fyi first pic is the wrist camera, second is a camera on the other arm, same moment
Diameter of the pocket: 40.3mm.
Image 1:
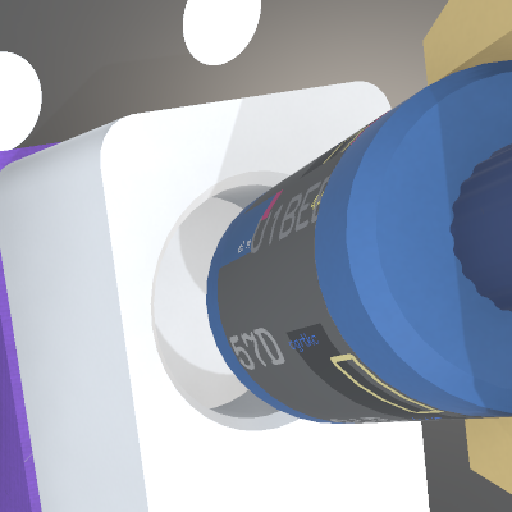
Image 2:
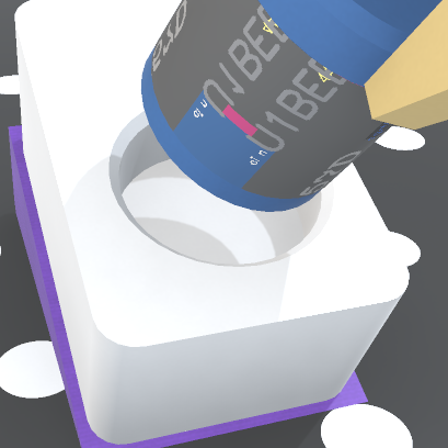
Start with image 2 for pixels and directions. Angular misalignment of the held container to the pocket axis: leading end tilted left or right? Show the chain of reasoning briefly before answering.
Leading end at (235, 123)
20 mm back along its center line: (296, 49)
If it were straight, that would be at (258, 29)
The difference has a component of 41.5 px right
At about 6.28 px/mm, that's 41.5 / 6.28 = 6.6 mm
Its back end leans asin(6.6 / 20) = 19° that way, so its leading end points left
=> left
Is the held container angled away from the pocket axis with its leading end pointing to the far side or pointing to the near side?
far side
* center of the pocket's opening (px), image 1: (262, 302)
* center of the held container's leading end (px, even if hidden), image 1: (326, 300)
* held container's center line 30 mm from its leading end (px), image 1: (458, 257)
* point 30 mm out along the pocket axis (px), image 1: (425, 297)
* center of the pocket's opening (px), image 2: (223, 174)
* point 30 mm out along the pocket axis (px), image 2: (254, 47)
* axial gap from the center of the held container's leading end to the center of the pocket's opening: 13.4 mm
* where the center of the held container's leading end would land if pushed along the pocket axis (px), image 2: (223, 174)
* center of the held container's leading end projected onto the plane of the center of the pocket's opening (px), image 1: (262, 302)
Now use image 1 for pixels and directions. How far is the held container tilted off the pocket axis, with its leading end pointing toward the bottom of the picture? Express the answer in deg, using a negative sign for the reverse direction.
9
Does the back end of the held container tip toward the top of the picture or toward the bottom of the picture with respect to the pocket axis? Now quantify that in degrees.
up, 9 degrees
